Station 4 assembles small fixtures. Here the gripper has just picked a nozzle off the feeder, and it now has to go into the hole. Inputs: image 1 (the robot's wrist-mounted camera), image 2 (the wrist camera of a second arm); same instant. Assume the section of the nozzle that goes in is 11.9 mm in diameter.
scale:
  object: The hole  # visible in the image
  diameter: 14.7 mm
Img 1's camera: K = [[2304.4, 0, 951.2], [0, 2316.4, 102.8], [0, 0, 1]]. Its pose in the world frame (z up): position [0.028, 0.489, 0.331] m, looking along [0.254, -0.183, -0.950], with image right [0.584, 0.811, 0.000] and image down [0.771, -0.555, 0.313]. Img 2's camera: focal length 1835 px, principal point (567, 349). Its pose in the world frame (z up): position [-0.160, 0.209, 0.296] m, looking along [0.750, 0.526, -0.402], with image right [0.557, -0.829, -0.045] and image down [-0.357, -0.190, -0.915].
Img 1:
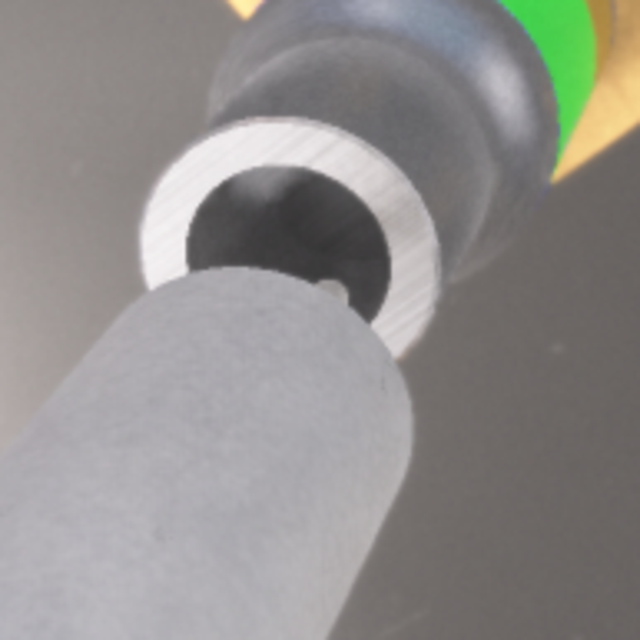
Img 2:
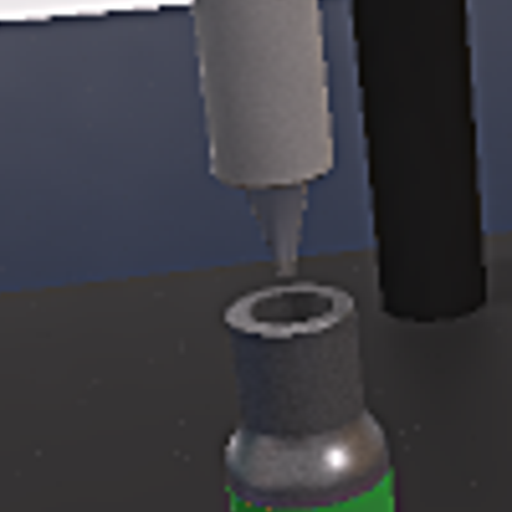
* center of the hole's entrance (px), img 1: (288, 261)
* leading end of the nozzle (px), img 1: (330, 295)
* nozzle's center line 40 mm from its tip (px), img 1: (138, 590)
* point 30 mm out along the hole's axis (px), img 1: (149, 453)
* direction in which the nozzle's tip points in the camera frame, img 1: [0.00, -0.31, 0.95]
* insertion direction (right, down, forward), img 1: [0.00, -0.31, 0.95]
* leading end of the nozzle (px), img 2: (286, 274)
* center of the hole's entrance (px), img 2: (290, 307)
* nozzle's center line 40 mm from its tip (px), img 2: (260, 45)
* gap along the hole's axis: 4.6 mm
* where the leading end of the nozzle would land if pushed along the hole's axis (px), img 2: (289, 298)
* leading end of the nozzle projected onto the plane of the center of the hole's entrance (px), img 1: (347, 269)
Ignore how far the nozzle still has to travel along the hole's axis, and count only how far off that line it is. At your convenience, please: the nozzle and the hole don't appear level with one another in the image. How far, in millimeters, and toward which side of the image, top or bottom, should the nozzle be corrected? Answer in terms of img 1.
Toward the top, 0.7 mm
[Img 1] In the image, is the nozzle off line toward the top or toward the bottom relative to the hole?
Toward the bottom
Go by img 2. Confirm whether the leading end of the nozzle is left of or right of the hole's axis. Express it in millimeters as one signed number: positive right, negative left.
-0.1
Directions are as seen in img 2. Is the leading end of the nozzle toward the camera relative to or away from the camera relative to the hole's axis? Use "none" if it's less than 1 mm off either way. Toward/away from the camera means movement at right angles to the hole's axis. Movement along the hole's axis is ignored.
away
